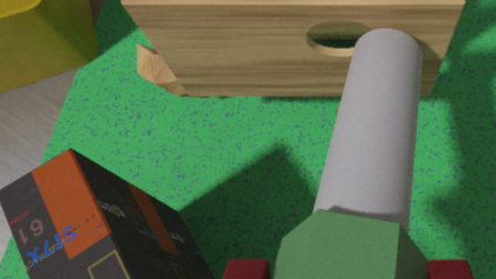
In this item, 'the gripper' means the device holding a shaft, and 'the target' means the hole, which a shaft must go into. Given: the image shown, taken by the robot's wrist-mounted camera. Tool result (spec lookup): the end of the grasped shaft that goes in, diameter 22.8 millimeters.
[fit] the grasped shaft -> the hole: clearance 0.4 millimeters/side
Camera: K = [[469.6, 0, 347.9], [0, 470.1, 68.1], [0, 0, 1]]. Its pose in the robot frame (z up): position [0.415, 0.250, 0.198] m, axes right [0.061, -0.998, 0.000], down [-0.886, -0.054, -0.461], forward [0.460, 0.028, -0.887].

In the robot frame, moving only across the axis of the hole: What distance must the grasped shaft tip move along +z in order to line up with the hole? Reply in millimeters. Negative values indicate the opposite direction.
+1

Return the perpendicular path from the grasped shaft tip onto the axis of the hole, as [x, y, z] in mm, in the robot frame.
[-0.9, 15.5, 1.2]

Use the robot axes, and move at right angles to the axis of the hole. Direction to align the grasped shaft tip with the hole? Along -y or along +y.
+y

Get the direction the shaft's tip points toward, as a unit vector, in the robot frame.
[0.93, -0.11, -0.35]

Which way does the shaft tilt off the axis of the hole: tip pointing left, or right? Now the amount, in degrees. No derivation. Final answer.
right, 9 degrees

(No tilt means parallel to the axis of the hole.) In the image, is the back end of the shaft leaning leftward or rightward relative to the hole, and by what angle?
Leftward, 9°

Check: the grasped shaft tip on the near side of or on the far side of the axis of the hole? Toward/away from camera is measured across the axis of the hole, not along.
far side

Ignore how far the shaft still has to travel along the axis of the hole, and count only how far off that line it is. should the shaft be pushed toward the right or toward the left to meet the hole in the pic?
toward the left

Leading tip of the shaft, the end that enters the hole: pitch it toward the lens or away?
Toward the lens

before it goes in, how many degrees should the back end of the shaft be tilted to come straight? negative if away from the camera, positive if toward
-21°
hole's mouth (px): [341, 39]
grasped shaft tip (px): [387, 56]
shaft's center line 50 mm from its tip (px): [366, 182]
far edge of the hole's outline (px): [342, 56]
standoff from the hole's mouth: 6 mm
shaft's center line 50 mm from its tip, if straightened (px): [394, 211]
